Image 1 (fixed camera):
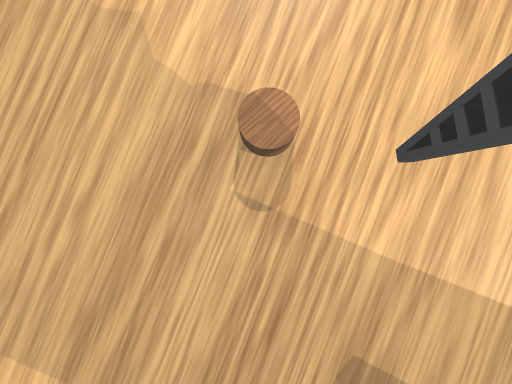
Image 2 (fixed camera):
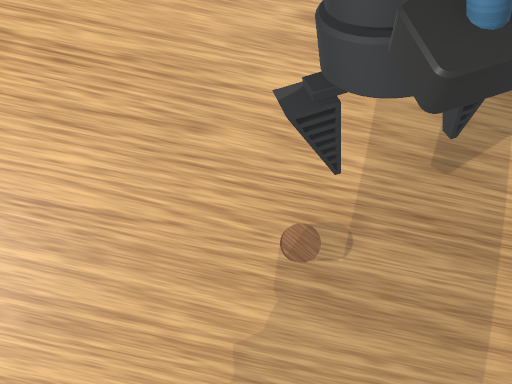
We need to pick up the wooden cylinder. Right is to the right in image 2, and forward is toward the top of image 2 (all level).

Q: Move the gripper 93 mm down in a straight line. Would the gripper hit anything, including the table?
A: Yes
